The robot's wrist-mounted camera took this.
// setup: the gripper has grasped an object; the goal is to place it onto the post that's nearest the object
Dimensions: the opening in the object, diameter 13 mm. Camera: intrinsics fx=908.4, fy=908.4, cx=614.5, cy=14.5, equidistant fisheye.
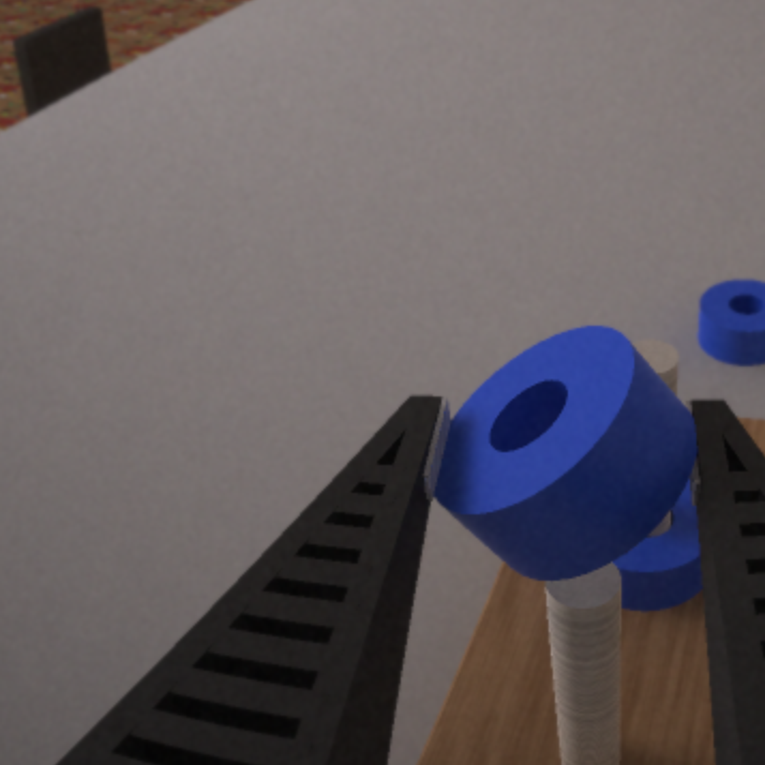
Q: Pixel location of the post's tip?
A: (583, 579)
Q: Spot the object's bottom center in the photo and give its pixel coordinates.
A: (595, 484)
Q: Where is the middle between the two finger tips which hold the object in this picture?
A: (566, 412)
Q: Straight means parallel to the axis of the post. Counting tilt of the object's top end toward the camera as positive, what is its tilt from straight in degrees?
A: -3°
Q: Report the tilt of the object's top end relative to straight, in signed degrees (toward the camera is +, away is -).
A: -3°
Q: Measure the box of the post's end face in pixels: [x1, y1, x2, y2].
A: [545, 552, 621, 608]
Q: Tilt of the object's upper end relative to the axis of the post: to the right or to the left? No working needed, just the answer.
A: Left
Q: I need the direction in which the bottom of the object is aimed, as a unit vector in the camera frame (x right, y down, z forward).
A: [0.56, 0.80, 0.21]
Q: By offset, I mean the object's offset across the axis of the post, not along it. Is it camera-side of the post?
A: No.
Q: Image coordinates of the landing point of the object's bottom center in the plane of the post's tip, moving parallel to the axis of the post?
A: (597, 566)
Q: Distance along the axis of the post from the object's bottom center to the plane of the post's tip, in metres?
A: 0.0192 m
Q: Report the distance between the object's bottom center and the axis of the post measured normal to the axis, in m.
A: 0.0034 m
